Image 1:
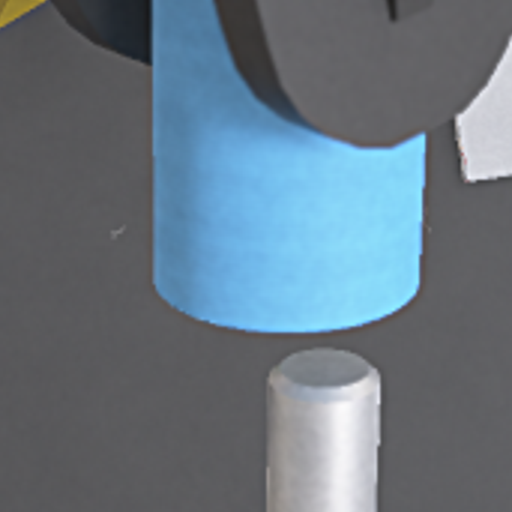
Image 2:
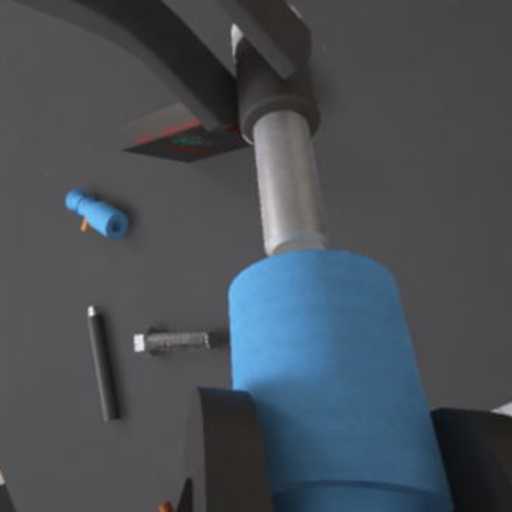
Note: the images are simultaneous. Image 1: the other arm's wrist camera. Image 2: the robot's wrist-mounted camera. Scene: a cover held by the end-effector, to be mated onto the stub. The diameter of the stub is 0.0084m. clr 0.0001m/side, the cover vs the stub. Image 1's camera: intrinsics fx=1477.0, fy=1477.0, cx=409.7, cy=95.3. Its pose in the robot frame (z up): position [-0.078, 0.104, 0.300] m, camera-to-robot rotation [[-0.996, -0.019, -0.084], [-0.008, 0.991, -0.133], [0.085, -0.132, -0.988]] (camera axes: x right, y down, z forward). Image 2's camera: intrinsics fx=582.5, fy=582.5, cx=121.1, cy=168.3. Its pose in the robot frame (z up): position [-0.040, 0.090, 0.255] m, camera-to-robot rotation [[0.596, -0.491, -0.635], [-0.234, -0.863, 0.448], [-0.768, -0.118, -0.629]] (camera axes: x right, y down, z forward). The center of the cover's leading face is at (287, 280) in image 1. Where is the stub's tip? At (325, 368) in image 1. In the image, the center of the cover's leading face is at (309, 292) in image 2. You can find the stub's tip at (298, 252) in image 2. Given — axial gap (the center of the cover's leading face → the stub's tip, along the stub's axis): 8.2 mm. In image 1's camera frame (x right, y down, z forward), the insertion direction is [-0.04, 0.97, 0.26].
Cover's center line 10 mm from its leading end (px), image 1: (289, 147)
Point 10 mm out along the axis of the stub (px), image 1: (328, 243)
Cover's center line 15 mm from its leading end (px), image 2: (328, 422)
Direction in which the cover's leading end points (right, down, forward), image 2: [0.08, -0.75, 0.66]
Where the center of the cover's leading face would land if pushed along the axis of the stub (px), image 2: (300, 234)
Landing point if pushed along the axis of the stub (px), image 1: (285, 385)

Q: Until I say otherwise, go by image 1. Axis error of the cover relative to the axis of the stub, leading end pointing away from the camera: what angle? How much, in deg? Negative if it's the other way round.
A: 0

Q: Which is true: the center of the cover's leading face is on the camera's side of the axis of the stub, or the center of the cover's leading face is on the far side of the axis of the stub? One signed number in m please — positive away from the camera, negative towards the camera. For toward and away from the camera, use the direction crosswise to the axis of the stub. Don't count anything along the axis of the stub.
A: -0.0030

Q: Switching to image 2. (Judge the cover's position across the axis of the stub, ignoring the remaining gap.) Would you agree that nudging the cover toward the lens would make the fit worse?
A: Yes

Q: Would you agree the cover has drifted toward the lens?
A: Yes

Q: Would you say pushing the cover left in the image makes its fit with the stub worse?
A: No

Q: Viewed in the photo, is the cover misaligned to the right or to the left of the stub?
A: Right
